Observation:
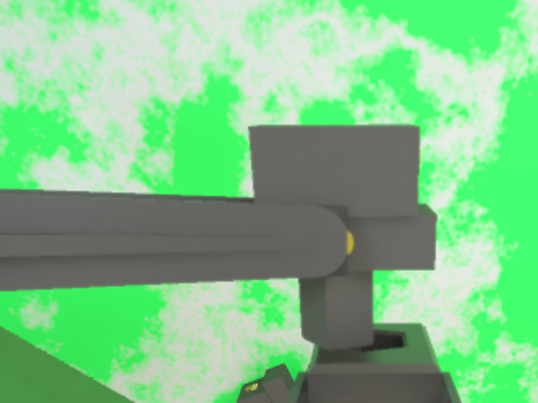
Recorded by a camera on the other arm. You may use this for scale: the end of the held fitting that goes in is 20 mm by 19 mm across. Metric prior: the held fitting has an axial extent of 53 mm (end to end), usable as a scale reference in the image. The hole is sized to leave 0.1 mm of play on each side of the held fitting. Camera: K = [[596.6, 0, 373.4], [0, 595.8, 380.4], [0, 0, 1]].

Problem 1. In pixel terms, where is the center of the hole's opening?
x=372, y=339
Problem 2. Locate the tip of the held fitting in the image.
x=340, y=338
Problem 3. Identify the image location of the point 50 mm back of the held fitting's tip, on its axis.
x=335, y=138
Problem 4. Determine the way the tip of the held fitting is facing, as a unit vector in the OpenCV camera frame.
[0.00, 0.91, 0.41]
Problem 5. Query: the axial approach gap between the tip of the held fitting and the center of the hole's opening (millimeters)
2 mm
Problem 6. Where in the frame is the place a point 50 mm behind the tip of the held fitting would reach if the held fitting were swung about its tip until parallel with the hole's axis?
x=336, y=138
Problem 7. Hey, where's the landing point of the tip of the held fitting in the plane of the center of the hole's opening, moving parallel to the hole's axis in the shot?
x=340, y=345
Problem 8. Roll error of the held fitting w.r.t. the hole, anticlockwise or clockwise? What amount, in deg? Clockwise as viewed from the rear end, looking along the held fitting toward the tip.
Anticlockwise, 1.8 degrees
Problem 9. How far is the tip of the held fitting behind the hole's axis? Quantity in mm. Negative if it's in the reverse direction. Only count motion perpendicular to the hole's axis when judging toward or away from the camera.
-5
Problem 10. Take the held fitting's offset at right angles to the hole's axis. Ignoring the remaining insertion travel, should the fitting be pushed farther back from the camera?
Yes.
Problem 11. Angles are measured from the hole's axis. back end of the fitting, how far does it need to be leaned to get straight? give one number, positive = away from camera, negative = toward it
+2.9°
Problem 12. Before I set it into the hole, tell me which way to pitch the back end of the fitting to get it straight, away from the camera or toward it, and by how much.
Away from the camera by 2.9°
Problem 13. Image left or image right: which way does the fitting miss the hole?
Image left
